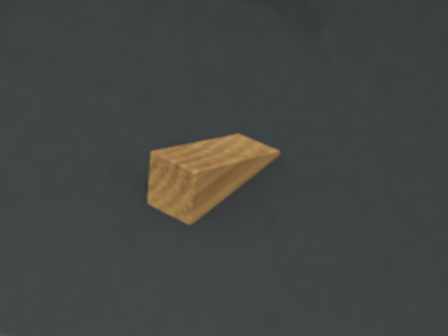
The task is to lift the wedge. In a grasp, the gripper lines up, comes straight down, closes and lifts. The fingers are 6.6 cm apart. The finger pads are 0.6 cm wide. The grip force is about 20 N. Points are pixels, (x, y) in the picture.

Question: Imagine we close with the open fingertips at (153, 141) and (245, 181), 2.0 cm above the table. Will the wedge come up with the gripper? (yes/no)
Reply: yes
